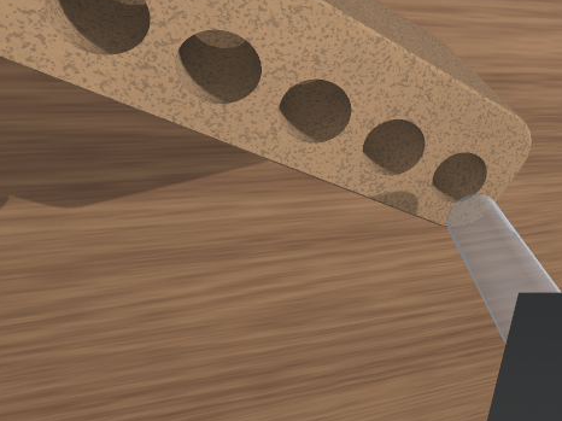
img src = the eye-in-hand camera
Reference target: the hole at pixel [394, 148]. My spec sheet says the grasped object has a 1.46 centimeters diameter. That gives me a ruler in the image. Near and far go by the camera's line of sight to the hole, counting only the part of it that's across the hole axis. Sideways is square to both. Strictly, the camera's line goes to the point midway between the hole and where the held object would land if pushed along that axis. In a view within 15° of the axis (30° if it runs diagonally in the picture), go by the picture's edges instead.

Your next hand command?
Swing the grasped object's tail end 10.4° away from the camera, pivoting on its leading end. Shift the grasped object 8 mm left and 25 mm toward the camera. Then push it straight in.

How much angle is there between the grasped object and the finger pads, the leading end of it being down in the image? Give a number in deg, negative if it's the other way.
3.6

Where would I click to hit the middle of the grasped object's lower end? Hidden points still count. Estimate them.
(472, 217)

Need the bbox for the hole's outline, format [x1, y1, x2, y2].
[362, 119, 425, 175]

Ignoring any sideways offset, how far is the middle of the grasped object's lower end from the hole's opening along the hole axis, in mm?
10 mm

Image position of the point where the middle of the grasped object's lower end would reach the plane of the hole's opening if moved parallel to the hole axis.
(459, 196)

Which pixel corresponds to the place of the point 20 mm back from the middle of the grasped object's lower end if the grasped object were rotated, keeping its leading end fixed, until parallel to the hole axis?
(502, 265)
